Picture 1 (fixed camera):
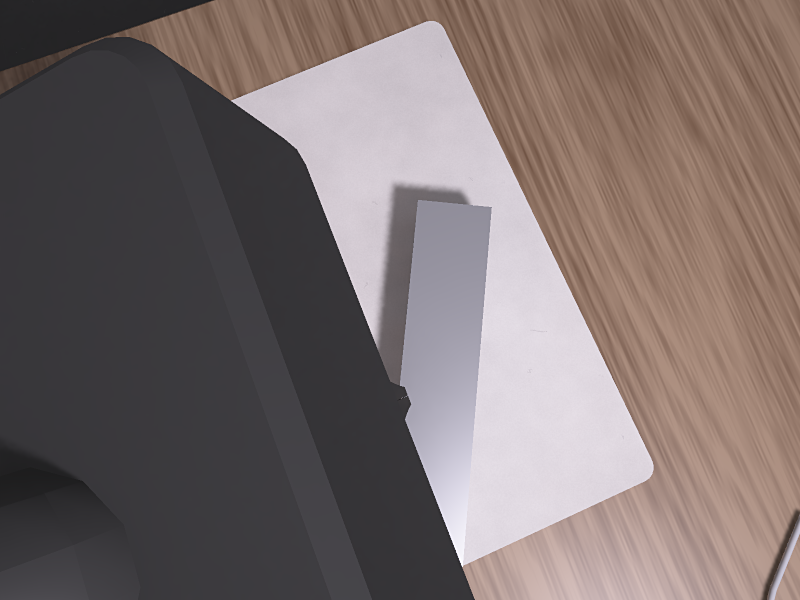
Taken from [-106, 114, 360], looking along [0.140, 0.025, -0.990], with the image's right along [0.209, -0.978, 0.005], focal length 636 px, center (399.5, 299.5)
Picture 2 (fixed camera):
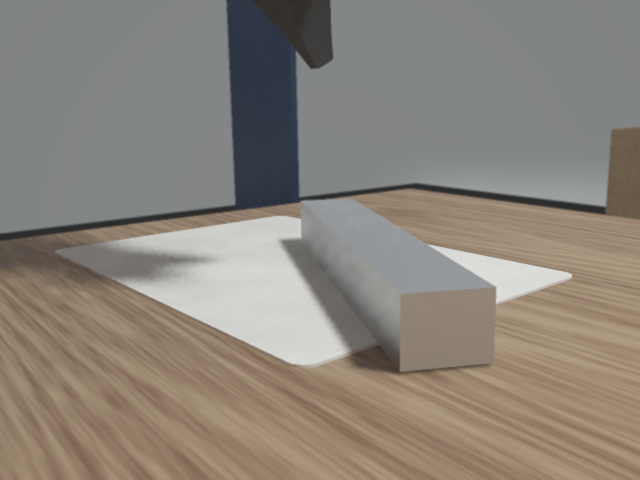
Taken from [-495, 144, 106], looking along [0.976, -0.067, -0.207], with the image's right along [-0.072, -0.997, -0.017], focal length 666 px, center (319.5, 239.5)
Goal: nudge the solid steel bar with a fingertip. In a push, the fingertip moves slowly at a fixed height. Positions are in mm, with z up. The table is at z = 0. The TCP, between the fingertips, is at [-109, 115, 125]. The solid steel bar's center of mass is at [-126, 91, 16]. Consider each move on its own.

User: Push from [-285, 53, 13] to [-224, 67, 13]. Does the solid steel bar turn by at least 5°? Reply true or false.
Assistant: false

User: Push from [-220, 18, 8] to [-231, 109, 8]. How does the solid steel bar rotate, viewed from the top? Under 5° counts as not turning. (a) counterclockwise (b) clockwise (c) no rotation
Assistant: b

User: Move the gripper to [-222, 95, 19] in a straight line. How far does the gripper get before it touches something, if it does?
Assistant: About 135 mm

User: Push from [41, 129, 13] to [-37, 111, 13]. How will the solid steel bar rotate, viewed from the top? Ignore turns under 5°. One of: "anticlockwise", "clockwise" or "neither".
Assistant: neither

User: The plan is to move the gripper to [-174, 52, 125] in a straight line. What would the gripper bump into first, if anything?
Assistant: Nothing

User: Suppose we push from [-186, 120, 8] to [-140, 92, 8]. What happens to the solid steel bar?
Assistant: It slides, and turns counterclockwise by about 10° (seen from above).
